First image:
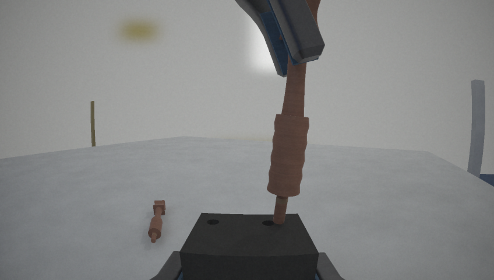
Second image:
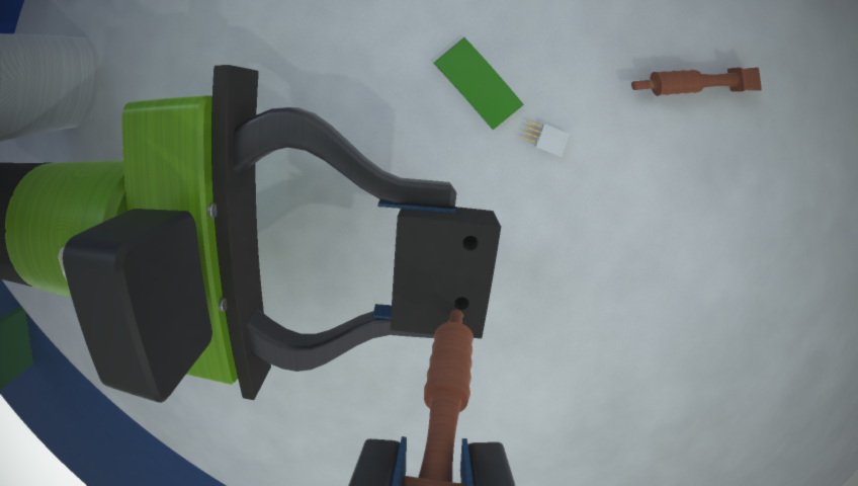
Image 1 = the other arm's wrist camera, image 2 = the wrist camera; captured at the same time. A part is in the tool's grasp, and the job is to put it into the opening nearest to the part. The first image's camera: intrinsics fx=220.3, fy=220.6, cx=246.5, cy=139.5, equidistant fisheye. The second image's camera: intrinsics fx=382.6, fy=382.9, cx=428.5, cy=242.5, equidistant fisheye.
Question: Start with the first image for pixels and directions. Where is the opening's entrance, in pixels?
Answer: (268, 223)

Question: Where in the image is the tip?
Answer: (278, 221)

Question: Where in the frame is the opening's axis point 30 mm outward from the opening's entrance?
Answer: (270, 140)

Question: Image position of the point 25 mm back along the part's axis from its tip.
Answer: (288, 153)

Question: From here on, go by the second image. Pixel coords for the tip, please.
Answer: (456, 314)

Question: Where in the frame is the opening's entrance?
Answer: (461, 303)

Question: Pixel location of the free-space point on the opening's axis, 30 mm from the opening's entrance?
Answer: (467, 360)

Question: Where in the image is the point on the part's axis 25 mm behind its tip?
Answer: (450, 367)

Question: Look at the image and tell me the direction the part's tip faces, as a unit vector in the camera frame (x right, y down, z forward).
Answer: [0.12, -0.40, 0.91]

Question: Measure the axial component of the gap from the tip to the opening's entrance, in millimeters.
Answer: 1.2

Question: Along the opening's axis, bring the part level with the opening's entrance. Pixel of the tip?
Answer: (456, 312)

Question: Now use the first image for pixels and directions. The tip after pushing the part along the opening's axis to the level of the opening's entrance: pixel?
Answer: (278, 224)

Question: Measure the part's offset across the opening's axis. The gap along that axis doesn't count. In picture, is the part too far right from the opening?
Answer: Yes

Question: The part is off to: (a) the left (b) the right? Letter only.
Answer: b

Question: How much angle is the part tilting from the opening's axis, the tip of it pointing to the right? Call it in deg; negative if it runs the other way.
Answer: -5.4

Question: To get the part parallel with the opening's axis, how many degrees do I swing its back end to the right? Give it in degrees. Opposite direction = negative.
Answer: -5.4

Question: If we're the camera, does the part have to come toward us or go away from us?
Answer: away from us

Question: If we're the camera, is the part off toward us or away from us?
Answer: toward us

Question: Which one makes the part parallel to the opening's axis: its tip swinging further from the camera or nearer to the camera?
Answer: Nearer

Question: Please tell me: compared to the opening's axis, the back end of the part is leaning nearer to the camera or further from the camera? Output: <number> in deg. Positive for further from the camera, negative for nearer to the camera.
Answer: -4.3
